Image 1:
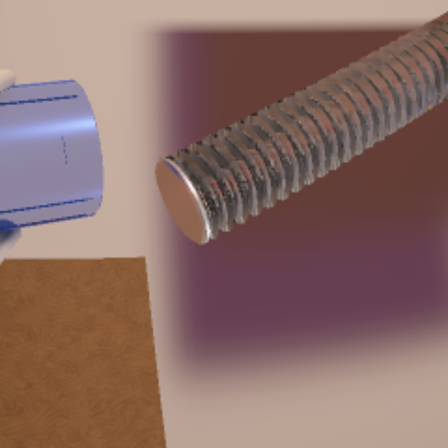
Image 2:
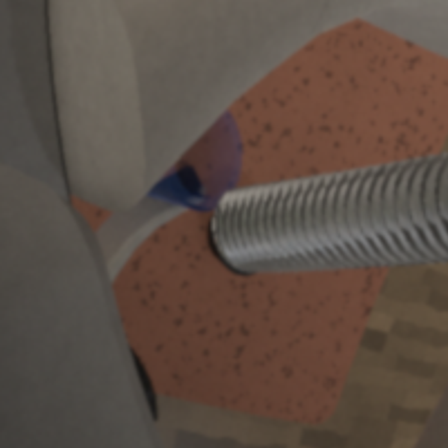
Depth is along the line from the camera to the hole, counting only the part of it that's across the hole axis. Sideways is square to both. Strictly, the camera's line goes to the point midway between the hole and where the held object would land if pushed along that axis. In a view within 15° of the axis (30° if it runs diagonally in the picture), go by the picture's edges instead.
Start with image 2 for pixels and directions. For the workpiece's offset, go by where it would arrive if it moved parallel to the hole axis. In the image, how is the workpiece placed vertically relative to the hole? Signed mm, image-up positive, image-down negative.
-15.1 mm
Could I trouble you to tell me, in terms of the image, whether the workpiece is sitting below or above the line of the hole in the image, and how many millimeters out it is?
Below, 15.1 mm
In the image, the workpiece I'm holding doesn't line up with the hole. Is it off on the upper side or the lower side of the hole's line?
lower
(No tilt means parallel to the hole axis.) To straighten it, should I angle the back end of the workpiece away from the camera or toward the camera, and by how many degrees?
Away from the camera, 11.8 degrees
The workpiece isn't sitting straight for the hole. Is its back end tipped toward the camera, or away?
Toward
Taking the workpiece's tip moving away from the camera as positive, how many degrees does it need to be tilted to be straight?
-11.8°
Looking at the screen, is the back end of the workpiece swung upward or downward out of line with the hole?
upward
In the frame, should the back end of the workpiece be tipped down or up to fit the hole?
down
